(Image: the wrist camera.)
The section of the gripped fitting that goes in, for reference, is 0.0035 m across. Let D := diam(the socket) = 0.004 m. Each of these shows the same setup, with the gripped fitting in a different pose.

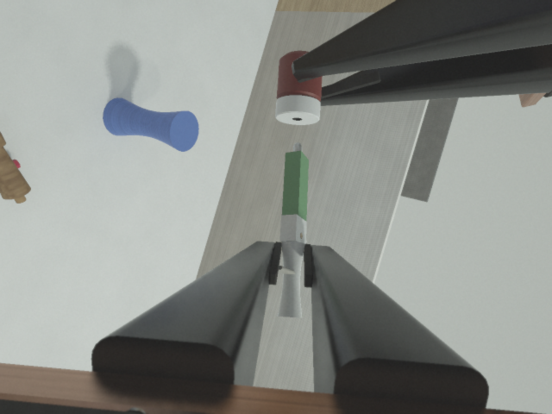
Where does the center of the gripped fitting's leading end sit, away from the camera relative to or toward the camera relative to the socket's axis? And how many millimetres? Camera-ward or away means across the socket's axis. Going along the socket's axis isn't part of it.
Away, 1.5 mm
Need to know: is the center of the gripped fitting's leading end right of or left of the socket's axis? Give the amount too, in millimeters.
Right, 0.9 mm
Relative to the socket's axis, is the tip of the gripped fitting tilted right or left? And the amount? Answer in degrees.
Left, 1 degree
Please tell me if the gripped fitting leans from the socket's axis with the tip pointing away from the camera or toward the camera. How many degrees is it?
Away, 14 degrees
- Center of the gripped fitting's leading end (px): (297, 143)

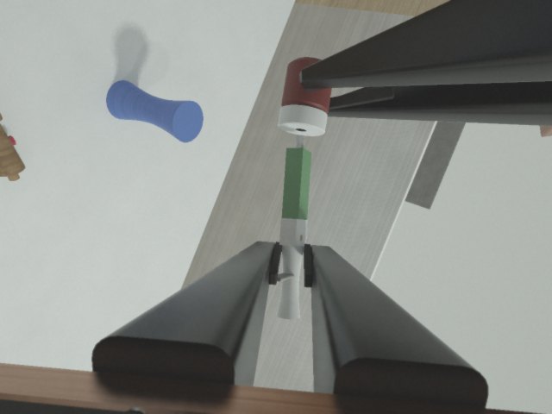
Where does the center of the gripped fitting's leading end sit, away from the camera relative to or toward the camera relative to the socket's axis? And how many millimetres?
0.0 mm
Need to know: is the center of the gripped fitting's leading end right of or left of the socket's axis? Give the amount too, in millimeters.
0.0 mm
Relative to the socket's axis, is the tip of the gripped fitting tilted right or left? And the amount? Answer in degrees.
Left, 5 degrees
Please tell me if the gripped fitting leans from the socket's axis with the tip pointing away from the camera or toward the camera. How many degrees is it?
Away, 1 degree
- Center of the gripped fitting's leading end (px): (300, 135)

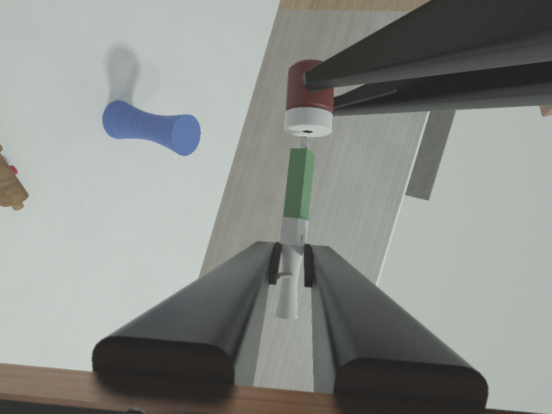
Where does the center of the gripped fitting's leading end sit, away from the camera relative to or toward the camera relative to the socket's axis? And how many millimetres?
Away, 0.5 mm
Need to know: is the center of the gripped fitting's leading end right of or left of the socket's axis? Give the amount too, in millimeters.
Left, 1.0 mm
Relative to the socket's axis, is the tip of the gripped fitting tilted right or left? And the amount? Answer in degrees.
Right, 2 degrees
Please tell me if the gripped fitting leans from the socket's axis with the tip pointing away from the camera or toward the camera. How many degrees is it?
Away, 3 degrees
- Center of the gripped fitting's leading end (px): (304, 137)

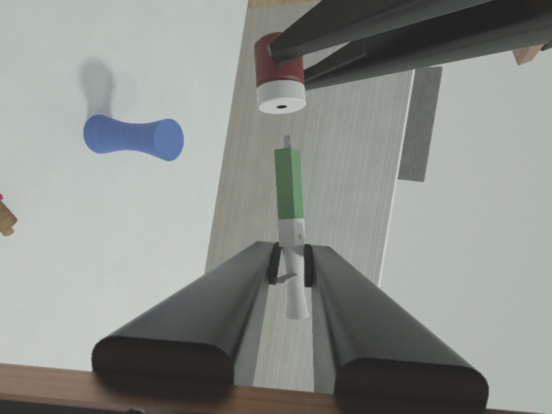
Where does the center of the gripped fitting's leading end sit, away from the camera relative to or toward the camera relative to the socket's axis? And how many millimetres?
Away, 2.3 mm
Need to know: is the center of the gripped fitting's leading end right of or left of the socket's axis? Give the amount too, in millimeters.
Right, 1.1 mm
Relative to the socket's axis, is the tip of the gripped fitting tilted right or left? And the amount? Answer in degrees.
0 degrees
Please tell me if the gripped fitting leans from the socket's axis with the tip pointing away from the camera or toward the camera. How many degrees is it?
0 degrees
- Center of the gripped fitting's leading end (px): (286, 135)

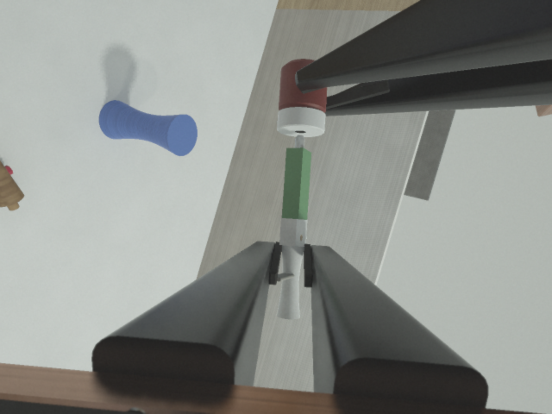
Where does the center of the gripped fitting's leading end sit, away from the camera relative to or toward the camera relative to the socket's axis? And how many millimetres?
0.0 mm
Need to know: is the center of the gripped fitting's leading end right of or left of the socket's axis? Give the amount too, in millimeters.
0.0 mm
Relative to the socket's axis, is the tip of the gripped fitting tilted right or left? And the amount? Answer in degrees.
0 degrees
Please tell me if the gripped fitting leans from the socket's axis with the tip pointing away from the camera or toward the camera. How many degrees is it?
0 degrees
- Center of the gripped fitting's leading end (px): (300, 135)

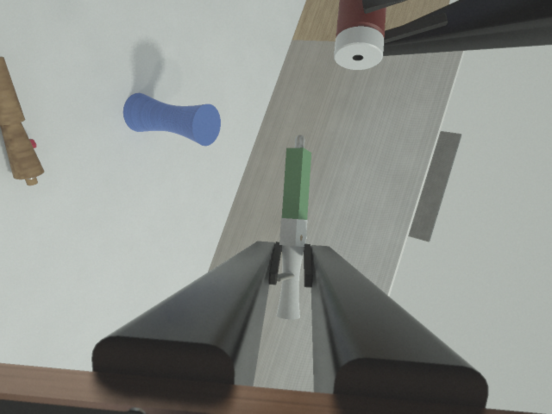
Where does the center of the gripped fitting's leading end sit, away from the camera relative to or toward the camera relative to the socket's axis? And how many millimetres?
Away, 3.1 mm
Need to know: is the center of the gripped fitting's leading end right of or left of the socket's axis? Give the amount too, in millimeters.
Left, 18.1 mm
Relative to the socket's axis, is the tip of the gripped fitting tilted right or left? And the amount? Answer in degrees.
Left, 2 degrees
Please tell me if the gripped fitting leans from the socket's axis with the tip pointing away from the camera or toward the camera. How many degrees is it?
Toward, 7 degrees
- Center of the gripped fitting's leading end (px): (300, 135)

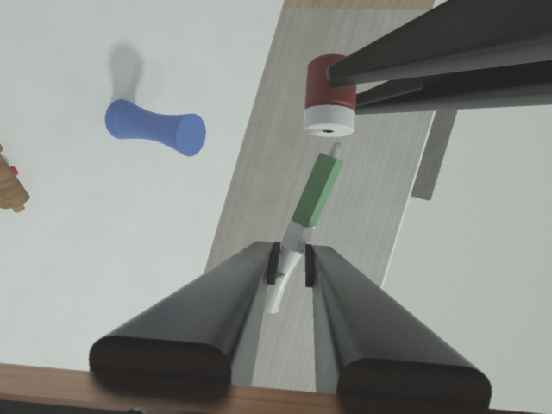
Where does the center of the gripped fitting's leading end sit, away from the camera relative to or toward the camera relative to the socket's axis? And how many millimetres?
Toward, 1.8 mm
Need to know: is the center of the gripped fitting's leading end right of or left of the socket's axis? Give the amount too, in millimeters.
Right, 3.7 mm
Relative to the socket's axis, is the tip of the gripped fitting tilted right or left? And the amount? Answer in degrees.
Right, 20 degrees
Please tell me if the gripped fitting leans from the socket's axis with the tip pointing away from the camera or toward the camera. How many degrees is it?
Toward, 11 degrees
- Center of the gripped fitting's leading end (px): (338, 142)

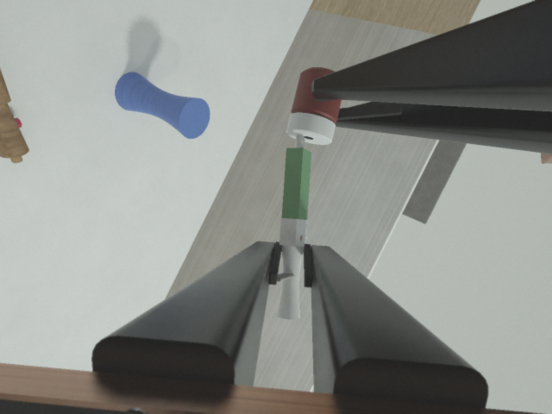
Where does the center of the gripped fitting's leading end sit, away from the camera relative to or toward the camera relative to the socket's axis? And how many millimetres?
Toward, 2.6 mm
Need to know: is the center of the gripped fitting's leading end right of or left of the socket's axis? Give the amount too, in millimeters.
Left, 3.1 mm
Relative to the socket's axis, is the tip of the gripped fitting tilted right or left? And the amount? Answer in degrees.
Left, 10 degrees
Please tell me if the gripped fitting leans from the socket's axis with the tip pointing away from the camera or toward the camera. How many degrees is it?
0 degrees
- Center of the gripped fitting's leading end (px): (300, 135)
